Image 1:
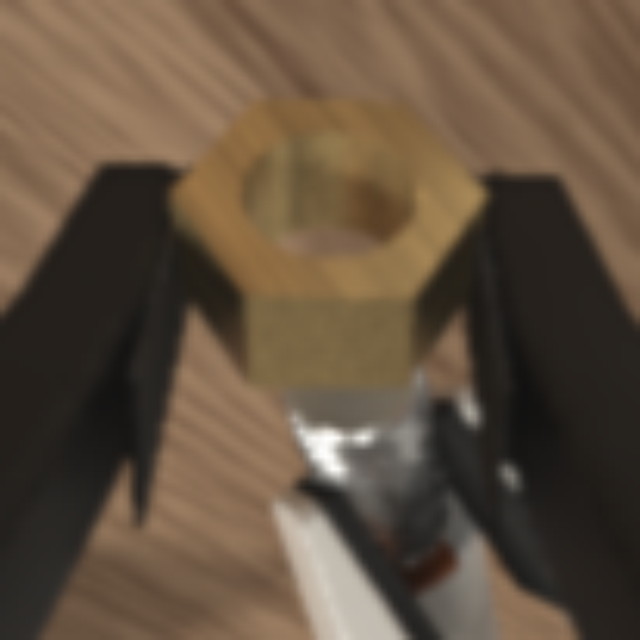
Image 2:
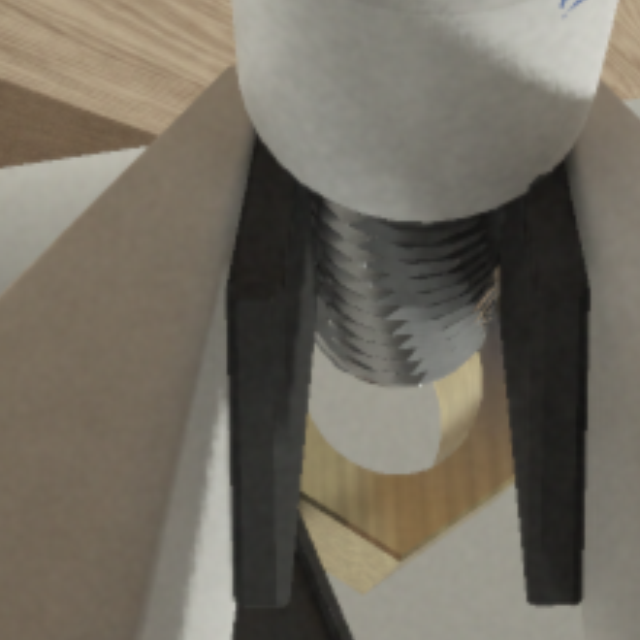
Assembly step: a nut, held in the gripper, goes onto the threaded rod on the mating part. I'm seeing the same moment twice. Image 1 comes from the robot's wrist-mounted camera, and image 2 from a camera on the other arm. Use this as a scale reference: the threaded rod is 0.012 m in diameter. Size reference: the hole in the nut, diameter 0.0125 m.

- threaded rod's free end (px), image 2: (399, 290)
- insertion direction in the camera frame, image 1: [0.12, 0.56, 0.82]
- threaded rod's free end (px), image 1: (351, 375)
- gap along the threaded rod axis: 13.4 mm
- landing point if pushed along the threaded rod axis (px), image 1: (351, 374)
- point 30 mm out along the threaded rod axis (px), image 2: (386, 454)
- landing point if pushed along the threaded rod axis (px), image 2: (398, 289)
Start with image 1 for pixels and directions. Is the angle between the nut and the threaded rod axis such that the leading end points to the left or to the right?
left
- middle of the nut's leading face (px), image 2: (392, 371)
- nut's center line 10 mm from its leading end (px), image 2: (357, 415)
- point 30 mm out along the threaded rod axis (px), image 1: (291, 158)
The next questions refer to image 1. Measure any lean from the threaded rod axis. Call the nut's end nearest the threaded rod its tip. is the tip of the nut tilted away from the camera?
no
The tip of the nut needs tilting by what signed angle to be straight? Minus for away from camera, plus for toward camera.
-7°
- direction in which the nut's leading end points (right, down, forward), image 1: [-0.03, 0.69, 0.72]
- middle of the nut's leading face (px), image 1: (327, 288)
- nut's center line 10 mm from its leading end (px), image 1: (329, 194)
